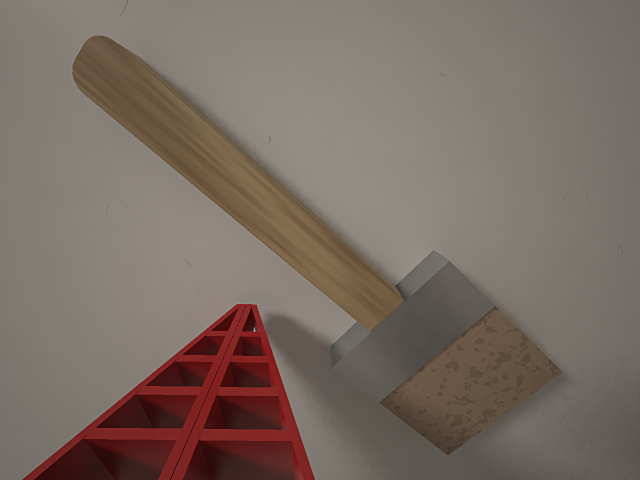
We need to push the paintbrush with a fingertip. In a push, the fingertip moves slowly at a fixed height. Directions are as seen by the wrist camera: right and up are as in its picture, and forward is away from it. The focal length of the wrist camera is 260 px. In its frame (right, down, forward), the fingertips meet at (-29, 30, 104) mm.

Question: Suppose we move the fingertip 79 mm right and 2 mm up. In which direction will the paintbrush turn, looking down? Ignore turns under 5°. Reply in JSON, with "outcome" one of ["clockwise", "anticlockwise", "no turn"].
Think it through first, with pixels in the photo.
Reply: The push goes from (248, 314) to (445, 308).
In the photo, it goes mostly right.
The center of mass is at (380, 305).
The push's line passes through the center of mass.
Pushing right, through the center of mass, slides it with almost no turn.
Answer: {"outcome": "no turn"}

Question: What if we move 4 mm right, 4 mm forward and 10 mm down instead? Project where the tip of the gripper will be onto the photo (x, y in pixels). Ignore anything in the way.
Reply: (260, 336)
